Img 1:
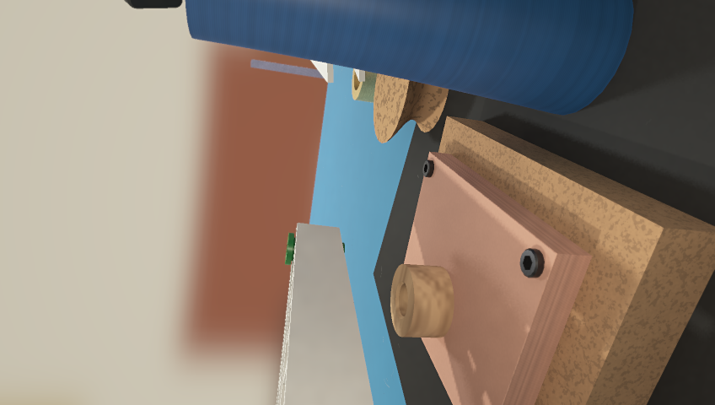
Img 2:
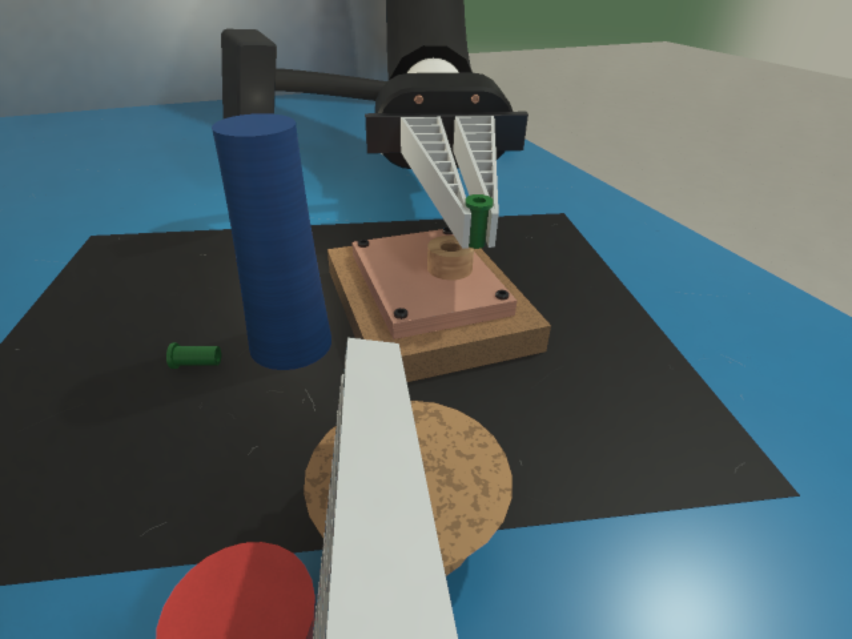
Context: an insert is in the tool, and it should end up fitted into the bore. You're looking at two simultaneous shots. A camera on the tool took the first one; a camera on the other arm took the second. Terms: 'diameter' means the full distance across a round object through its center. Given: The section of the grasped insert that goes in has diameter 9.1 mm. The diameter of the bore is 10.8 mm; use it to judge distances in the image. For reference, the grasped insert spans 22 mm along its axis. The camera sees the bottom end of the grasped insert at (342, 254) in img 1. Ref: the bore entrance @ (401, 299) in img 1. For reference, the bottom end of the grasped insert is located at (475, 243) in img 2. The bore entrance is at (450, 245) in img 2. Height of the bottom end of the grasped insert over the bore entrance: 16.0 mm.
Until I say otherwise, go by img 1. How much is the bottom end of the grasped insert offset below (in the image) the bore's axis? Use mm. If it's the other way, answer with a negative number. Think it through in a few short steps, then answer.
Tip at (342, 254), bore at (401, 299)
Gap along the axis ≈ 16.0 mm
Pushed straight in, it lands at (381, 256)
Its miss has a component of 41.5 px up in the image
Scale that way ≈ 2.74 px/mm
Offset = 41.5 / 2.74 = 15.1 mm
Answer: -15.1
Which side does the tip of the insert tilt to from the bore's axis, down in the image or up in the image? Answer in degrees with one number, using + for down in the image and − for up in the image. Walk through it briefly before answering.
Tip at (342, 254)
20 mm back along its center line: (291, 248)
If it were straight, that would be at (291, 250)
The difference has a component of 2.1 px up in the image
At about 2.62 px/mm, that's 2.1 / 2.62 = 0.8 mm
Its rear end leans asin(0.8 / 20) = 2° that way, so its tip points down in the image
Answer: 2
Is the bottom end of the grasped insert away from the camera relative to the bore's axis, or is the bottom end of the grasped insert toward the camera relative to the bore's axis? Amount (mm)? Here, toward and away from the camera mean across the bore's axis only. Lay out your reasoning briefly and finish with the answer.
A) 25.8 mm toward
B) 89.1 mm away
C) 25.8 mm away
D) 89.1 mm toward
Img 1: tip at (342, 254), bore at (401, 299)
Img 2: tip at (475, 243), bore at (450, 245)
Let g be the gap along the axis, d the offset away from img 1's camera, and s the offset downward in img 1
s ≈ -15.1 mm
In img 1 it looks 23.3 mm out along the axis: 0.94 g + 0.33 d + 0.02 s = 23.3
In img 2 it looks 11.2 mm across the axis (right is positive): 0.79 d + 0.61 s = 11.2
Solving: g = 16.0 mm, d = 25.8 mm
Answer: C
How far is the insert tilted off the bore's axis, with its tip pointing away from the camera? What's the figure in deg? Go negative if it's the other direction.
-2
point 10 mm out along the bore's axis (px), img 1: (373, 298)
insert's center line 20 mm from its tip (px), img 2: (479, 203)
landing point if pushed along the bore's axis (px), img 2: (473, 273)
